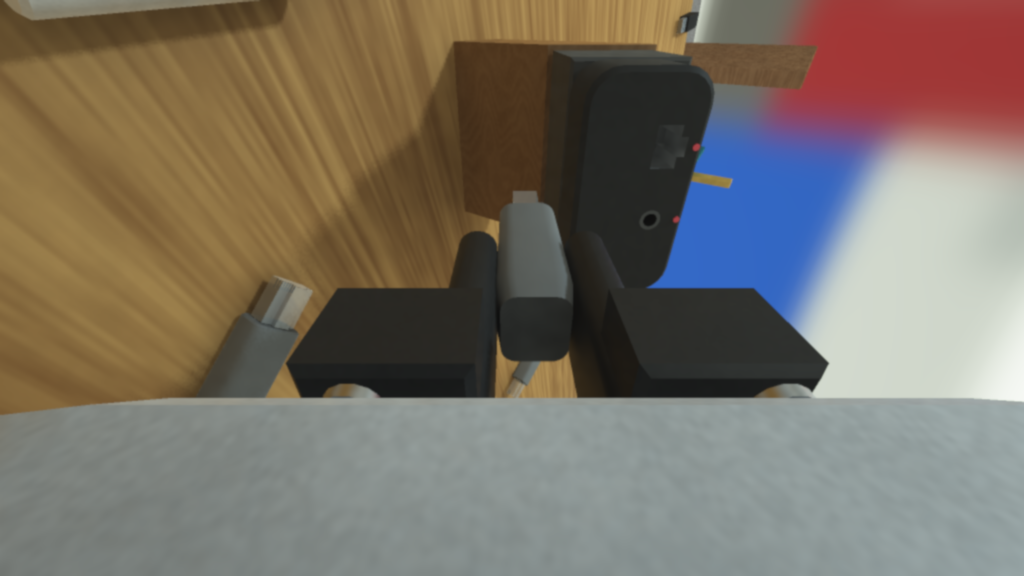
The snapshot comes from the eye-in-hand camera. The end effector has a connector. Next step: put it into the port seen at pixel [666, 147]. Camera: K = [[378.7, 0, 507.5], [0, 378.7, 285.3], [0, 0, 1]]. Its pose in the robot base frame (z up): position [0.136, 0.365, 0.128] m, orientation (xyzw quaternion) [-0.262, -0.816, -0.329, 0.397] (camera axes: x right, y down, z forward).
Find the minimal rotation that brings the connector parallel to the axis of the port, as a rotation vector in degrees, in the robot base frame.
[-2, -3, 2]
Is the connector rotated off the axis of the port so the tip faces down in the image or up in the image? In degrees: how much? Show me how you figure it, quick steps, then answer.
Tip at (524, 210)
50 mm back along its center line: (534, 314)
If it were straight, that would be at (552, 322)
The difference has a component of 8.1 px up in the image
At about 4.27 px/mm, that's 8.1 / 4.27 = 1.9 mm
Its rear end leans asin(1.9 / 50) = 2° that way, so its tip points down in the image
=> 2° down
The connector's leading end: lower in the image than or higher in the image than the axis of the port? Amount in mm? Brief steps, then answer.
Tip at (524, 210), port at (666, 147)
Gap along the axis ≈ 6.8 mm
Pushed straight in, it lands at (521, 201)
Its miss has a component of 50.9 px down in the image
Scale that way ≈ 3.35 px/mm
Offset = 50.9 / 3.35 = 15.2 mm
=> 15.2 mm lower
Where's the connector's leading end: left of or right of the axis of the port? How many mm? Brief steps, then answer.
Tip at (524, 210), port at (666, 147)
Gap along the axis ≈ 6.8 mm
Pushed straight in, it lands at (521, 201)
Its miss has a component of 138.5 px left
Scale that way ≈ 3.32 px/mm
Offset = 138.5 / 3.32 = 41.7 mm
=> 41.7 mm left
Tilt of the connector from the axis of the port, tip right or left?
right
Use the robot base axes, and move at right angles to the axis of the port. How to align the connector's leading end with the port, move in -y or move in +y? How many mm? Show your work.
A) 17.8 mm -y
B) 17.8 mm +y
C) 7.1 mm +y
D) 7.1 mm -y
Move right ≈ 41.7 mm, along [-0.60, 0.18, 0.78]
Move down in the image ≈ -15.2 mm, along [0.29, 0.96, 0.00]
y: 41.7 × 0.18 + -15.2 × 0.96 = -7.1 mm
=> D
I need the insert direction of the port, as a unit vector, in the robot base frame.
[-0.74, 0.23, -0.63]
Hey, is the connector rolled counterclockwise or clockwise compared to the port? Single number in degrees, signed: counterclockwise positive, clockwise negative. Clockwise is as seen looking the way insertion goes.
0
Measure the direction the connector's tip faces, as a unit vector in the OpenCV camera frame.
[0.00, -0.54, 0.84]
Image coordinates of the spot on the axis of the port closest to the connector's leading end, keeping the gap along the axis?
(677, 154)
